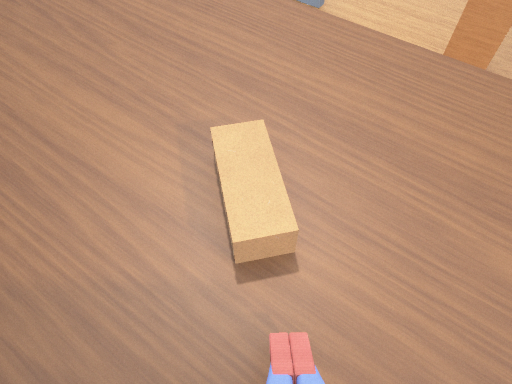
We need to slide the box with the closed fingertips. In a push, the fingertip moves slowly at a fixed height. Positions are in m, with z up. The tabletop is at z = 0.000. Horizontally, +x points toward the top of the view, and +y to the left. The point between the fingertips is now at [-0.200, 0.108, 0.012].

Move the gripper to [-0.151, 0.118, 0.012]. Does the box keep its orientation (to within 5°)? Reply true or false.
true
